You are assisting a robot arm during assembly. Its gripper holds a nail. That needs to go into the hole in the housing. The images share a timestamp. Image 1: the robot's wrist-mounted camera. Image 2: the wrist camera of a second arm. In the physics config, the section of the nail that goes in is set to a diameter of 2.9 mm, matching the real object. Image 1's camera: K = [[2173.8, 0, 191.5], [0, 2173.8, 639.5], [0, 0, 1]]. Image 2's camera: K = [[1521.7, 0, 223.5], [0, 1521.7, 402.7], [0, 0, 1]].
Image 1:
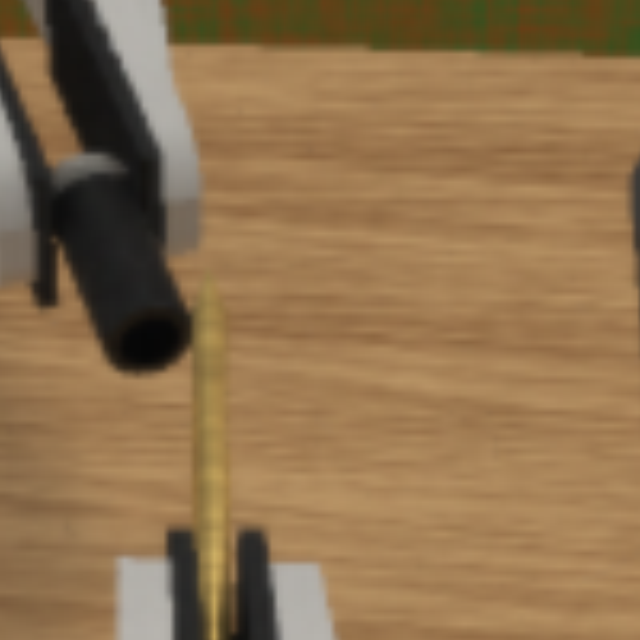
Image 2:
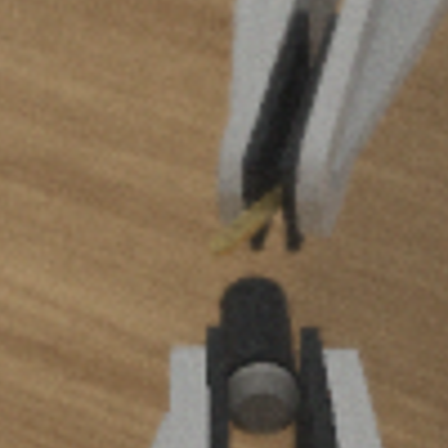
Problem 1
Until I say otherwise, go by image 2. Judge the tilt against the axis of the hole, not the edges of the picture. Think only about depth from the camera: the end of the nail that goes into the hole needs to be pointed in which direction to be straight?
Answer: Away from the camera
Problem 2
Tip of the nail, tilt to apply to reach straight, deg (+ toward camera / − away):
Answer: -15°
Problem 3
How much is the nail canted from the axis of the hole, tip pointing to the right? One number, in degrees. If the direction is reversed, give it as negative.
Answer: -14
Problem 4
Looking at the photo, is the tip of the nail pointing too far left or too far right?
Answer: It's pointing too far left.
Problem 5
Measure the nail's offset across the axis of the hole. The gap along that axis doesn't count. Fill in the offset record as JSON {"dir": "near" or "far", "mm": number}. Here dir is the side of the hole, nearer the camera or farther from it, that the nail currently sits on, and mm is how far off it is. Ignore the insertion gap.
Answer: {"dir": "near", "mm": 7}
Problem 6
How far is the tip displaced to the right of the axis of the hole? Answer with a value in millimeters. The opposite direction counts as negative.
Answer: -5
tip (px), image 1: (208, 271)
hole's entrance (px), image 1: (149, 341)
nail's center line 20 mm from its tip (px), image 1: (211, 471)
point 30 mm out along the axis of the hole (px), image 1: (255, 583)
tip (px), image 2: (211, 253)
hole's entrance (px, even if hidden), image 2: (253, 304)
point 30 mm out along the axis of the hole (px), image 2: (244, 199)
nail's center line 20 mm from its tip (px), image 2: (250, 221)
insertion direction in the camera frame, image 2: [0.02, 0.53, -0.85]
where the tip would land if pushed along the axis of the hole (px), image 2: (211, 254)
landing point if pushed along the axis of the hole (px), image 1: (208, 270)
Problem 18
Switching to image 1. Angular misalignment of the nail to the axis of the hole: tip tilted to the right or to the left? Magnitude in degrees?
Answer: right, 19 deg
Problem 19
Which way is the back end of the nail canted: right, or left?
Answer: It's canted left.
